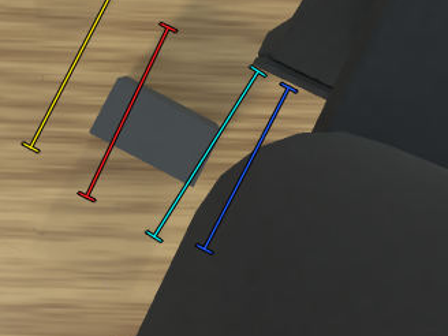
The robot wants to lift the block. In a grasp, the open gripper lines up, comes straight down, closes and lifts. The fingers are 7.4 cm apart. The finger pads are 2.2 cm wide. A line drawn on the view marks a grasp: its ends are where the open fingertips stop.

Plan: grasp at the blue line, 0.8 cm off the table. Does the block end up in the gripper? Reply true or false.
false
